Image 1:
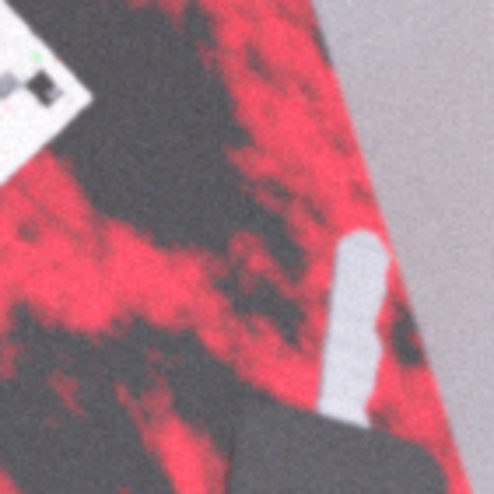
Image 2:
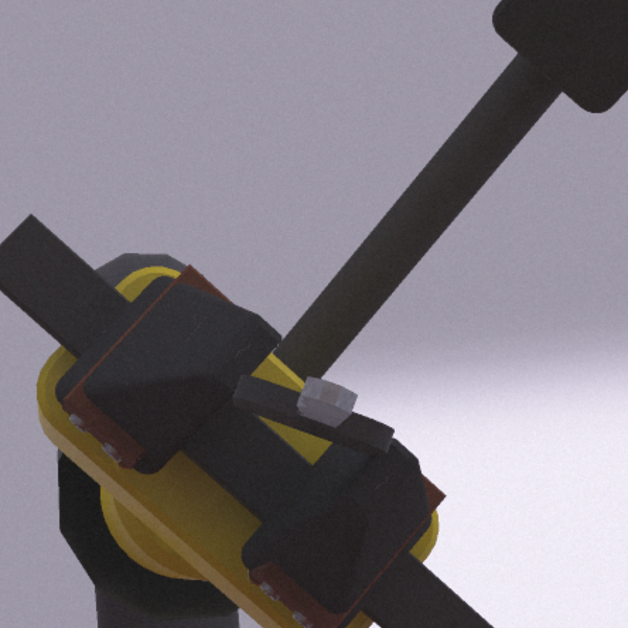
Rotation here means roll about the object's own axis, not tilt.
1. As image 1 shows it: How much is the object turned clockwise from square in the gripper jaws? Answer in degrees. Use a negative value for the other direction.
22
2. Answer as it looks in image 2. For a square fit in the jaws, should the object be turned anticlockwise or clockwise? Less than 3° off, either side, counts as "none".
Clockwise
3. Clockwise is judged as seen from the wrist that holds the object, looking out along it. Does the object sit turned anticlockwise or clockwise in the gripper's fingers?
Clockwise
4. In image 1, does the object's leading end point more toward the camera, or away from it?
Away
